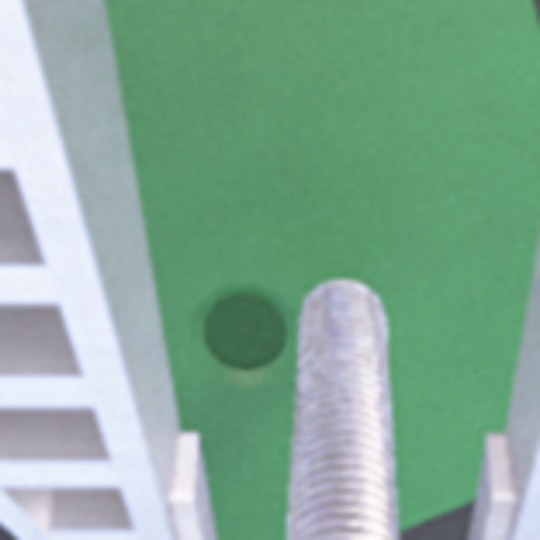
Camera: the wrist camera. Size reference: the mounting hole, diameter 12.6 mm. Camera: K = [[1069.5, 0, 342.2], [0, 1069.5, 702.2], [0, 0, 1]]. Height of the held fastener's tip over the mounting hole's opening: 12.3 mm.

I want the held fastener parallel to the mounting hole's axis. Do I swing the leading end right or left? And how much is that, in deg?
5 degrees left

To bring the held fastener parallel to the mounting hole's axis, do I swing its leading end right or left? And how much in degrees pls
5 degrees left

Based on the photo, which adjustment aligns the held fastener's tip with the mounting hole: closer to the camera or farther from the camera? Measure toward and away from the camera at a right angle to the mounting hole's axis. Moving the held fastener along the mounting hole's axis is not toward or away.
Farther

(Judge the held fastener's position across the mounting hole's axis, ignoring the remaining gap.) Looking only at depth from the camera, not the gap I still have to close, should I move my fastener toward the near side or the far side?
Toward the far side.

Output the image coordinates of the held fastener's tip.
(342, 319)

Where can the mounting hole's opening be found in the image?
(245, 336)

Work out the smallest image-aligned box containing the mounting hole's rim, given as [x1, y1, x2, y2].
[203, 296, 287, 374]

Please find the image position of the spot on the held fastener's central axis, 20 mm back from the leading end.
(342, 395)

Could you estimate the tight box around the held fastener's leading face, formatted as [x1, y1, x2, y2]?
[301, 278, 384, 357]

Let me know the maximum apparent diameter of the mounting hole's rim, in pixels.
84

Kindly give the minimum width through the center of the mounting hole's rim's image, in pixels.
77

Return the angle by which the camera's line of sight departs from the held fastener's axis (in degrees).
27

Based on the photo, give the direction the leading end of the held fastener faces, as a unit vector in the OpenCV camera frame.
[0.00, -0.72, 0.69]

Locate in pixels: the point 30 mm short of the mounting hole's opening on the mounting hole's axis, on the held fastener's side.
(250, 451)

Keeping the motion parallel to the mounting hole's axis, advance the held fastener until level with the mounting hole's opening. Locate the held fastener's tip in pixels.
(335, 277)

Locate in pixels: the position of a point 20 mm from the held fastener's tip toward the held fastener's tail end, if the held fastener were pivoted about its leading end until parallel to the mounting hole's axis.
(355, 398)
